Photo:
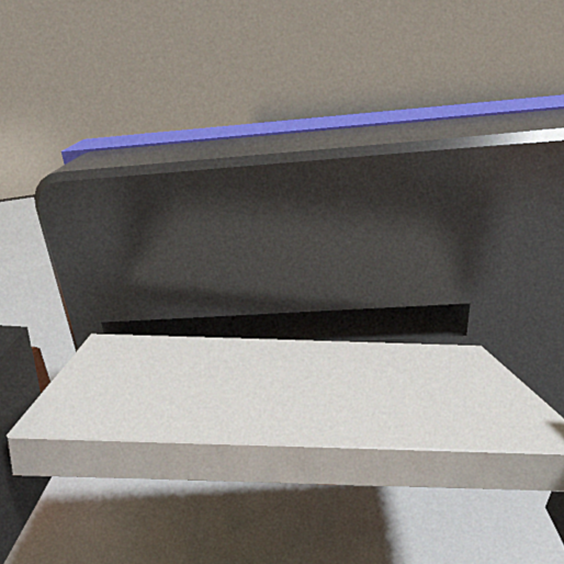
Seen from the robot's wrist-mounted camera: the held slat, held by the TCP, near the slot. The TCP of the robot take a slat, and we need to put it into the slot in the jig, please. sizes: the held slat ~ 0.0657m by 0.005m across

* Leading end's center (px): (285, 353)
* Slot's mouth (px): (279, 328)
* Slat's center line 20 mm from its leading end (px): (293, 401)
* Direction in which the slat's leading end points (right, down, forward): [0.01, -0.38, 0.93]
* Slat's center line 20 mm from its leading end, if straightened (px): (281, 422)
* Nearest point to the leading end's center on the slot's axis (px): (277, 353)
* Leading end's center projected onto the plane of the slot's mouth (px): (286, 329)
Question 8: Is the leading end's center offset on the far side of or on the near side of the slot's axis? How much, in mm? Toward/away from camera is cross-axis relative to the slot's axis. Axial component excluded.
0 mm
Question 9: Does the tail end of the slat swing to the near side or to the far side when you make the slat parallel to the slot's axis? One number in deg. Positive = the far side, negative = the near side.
9.6
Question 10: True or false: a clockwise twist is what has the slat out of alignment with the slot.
True
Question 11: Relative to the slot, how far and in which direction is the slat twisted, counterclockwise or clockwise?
It's twisted 6.8° clockwise.
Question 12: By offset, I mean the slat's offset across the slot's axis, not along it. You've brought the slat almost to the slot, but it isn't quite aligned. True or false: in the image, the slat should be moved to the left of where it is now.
True
